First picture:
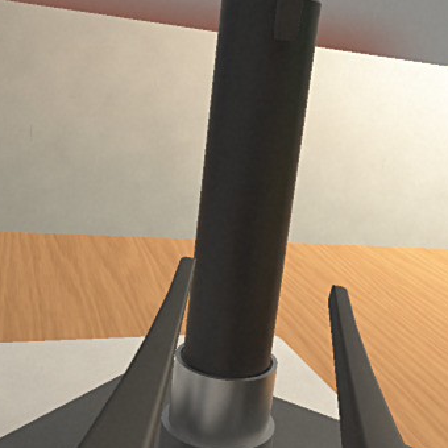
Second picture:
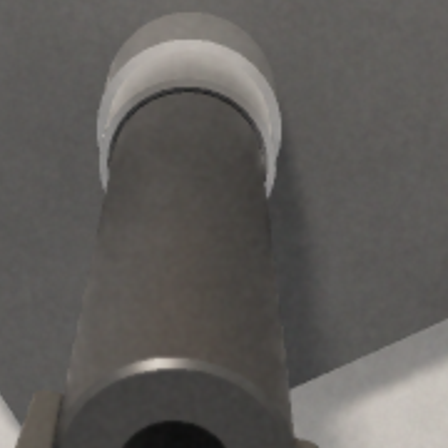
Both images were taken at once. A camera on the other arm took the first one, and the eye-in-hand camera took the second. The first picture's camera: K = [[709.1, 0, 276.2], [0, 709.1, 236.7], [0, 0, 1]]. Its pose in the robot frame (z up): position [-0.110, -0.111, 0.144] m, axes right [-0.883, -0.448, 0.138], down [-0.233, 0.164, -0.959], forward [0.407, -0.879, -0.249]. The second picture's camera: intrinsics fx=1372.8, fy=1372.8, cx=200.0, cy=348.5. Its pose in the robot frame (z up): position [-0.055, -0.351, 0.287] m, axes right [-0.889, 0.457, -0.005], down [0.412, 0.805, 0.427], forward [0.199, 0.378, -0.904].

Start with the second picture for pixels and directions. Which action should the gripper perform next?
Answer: It's lined up and straight, so slide it straight in.
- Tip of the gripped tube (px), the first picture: (226,356)
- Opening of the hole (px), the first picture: (226,357)
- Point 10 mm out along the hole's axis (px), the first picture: (230,326)
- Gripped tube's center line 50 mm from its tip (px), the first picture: (247,195)
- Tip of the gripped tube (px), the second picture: (187,166)
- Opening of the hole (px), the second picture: (187,165)
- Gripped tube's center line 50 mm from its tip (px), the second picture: (182,275)
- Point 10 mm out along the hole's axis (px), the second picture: (186,183)
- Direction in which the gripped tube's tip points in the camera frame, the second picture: [0.01, -0.43, 0.90]
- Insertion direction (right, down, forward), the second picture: [0.01, -0.43, 0.90]
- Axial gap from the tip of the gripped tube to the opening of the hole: 0.2 mm
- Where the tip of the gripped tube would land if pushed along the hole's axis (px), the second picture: (187,165)
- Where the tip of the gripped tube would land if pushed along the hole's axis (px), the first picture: (226,357)
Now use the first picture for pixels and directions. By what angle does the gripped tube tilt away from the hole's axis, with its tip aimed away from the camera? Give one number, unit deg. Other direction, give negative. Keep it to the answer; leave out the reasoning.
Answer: 0
